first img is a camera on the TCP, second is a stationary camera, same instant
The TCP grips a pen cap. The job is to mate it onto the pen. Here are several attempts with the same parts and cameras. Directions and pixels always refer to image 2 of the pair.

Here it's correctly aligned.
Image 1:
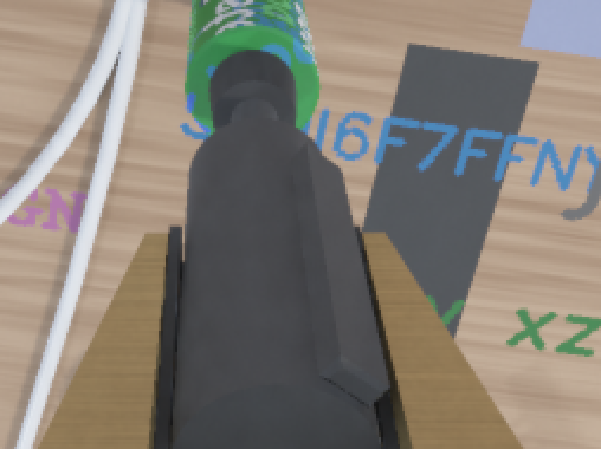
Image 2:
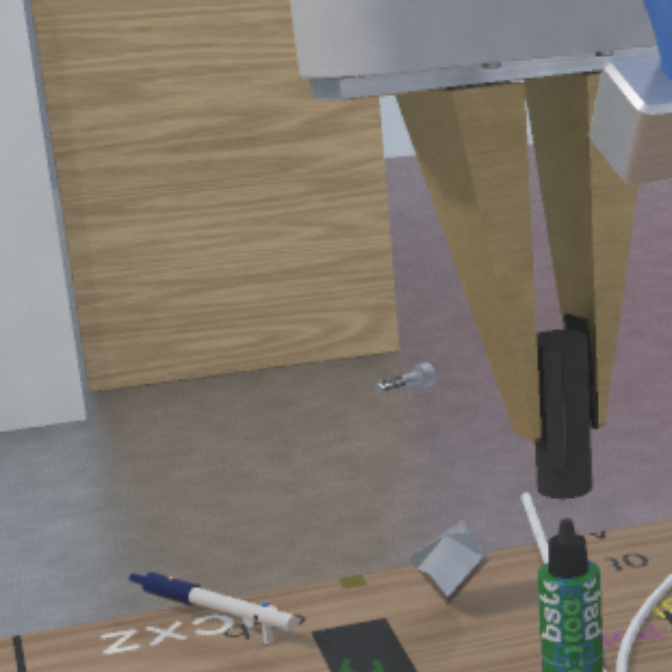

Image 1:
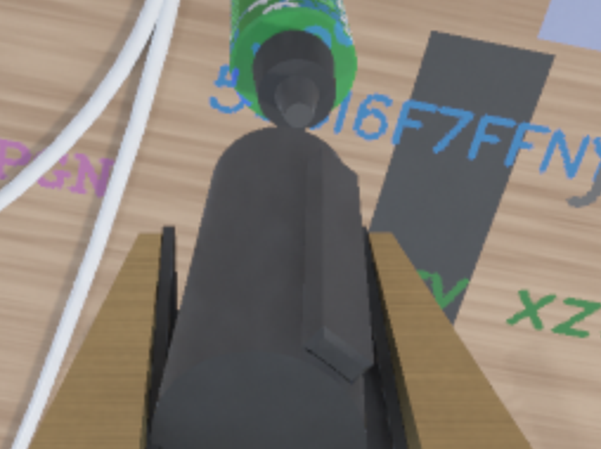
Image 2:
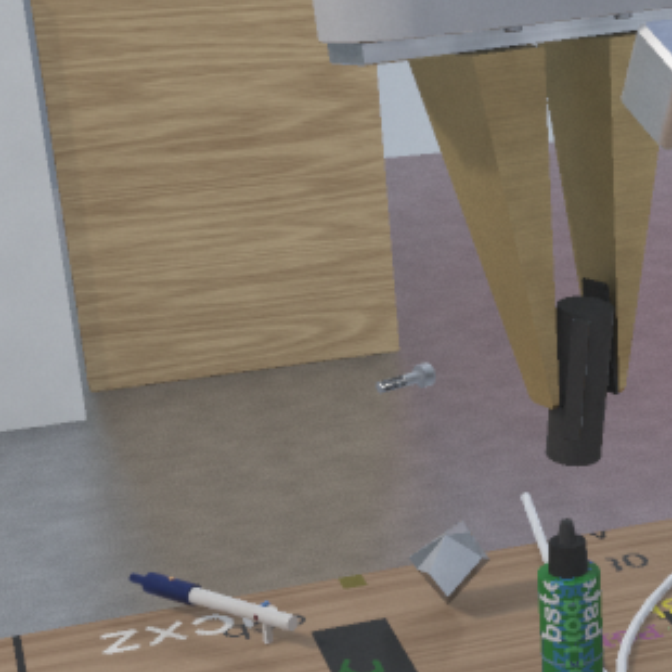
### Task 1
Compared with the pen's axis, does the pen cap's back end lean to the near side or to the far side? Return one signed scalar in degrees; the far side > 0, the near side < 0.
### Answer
-2.9

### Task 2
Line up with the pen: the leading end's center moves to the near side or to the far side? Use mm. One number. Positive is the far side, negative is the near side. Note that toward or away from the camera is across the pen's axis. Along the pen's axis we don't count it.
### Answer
-2

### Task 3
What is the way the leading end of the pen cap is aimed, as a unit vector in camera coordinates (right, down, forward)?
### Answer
[-0.11, 0.90, 0.42]

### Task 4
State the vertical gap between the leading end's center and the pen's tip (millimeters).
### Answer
20

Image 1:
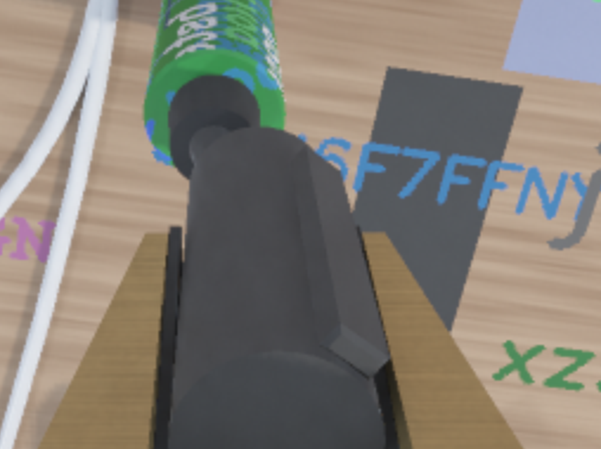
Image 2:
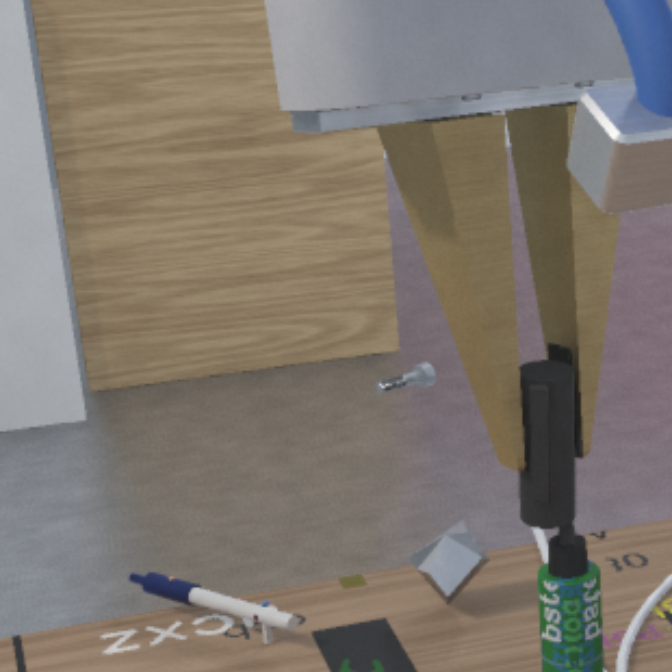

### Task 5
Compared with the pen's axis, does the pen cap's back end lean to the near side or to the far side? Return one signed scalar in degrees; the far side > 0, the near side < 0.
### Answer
-3.0

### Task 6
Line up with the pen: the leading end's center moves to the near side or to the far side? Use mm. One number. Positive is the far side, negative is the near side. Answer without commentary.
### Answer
1

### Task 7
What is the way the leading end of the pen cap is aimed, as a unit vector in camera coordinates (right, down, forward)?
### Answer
[-0.03, 0.90, 0.43]

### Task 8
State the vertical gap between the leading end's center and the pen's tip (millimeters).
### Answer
2

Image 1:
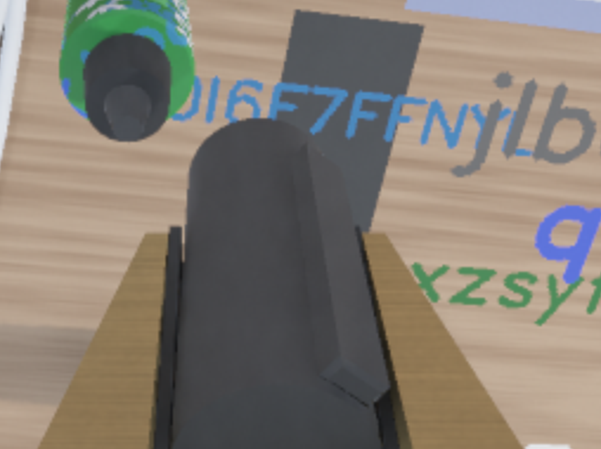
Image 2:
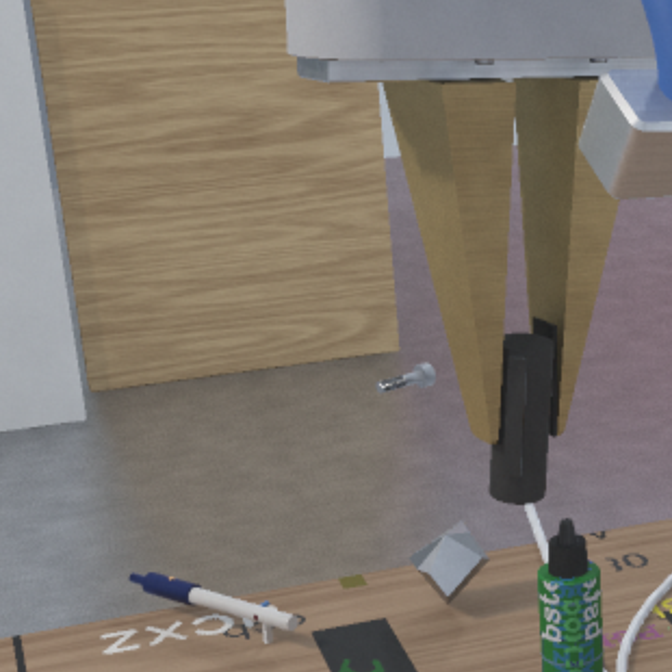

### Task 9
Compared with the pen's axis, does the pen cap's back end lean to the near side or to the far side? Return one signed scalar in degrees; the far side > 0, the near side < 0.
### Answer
-0.8

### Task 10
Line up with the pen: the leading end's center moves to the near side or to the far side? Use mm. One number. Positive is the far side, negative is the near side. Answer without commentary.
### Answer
6

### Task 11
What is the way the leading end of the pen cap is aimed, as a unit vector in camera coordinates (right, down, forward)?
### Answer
[-0.09, 0.92, 0.39]

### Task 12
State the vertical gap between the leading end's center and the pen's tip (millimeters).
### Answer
12
